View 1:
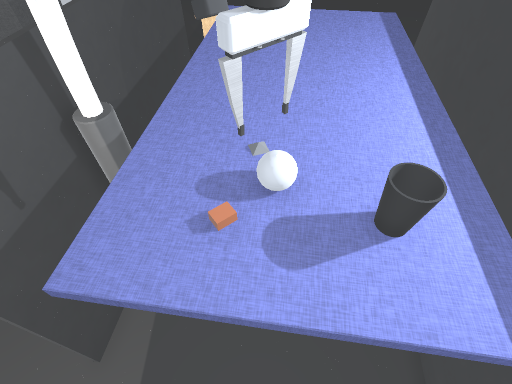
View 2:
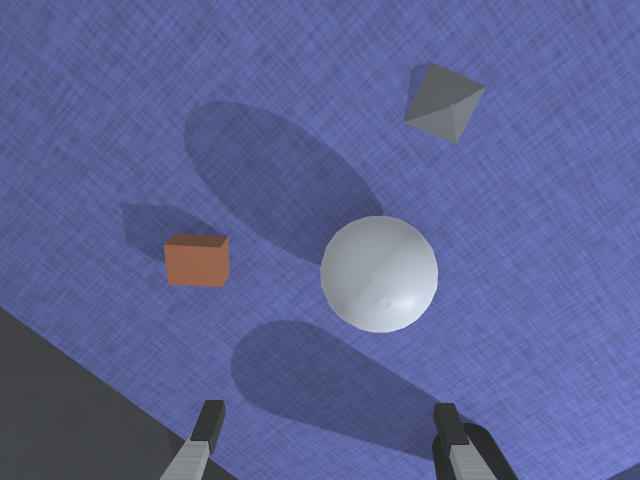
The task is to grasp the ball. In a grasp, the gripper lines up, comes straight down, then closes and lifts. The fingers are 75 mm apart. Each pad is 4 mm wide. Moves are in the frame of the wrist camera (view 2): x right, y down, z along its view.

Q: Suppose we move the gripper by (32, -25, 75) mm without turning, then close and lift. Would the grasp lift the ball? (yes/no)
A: no

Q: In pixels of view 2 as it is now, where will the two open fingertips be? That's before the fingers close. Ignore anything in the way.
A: (315, 304) and (451, 305)

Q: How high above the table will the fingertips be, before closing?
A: 71 mm

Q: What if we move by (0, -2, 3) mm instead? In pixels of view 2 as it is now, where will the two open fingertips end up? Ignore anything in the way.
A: (227, 398) and (430, 400)

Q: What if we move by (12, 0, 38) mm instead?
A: (270, 371) and (434, 373)

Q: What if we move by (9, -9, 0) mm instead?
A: (249, 383) and (457, 385)

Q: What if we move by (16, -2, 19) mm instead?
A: (276, 381) and (459, 383)
